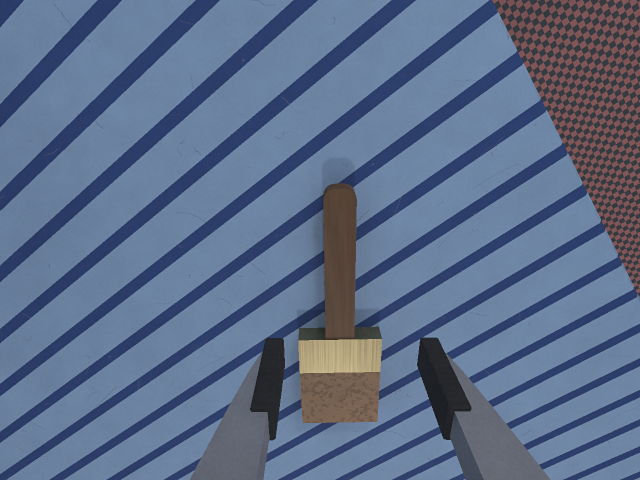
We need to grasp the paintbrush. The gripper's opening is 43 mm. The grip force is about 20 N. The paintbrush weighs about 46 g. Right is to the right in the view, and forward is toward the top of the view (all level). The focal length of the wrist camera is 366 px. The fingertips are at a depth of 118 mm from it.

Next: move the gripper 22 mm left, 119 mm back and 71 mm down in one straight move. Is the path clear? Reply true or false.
true
